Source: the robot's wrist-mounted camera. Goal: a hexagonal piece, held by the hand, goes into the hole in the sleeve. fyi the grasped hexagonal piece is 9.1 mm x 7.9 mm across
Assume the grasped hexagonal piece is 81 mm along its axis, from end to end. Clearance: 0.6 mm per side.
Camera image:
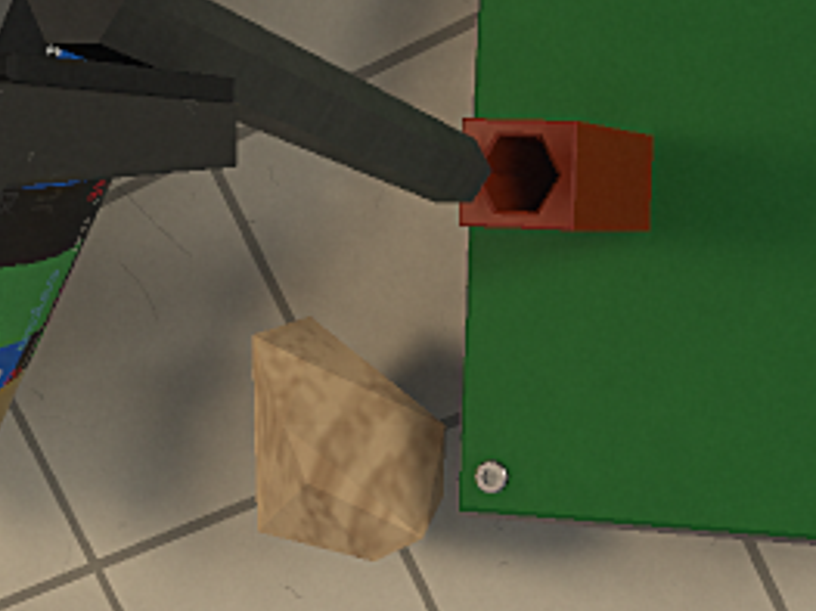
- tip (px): (456, 171)
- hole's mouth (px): (516, 173)
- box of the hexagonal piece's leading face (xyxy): [422, 139, 489, 203]
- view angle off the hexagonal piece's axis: 24°
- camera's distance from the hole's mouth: 22.7 cm
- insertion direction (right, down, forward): [0.24, 0.02, 0.97]
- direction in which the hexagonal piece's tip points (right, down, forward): [0.23, 0.16, 0.96]
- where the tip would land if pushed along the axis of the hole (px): (470, 172)
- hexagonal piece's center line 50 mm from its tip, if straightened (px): (254, 152)
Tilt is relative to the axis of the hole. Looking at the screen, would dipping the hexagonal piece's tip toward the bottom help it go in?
No
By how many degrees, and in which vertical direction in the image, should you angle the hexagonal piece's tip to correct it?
8° up
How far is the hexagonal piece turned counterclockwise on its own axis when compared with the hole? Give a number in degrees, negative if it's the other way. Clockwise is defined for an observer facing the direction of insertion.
2
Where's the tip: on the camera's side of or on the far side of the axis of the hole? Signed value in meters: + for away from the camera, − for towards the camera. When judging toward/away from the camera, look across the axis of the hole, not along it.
0.006
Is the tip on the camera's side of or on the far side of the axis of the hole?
far side
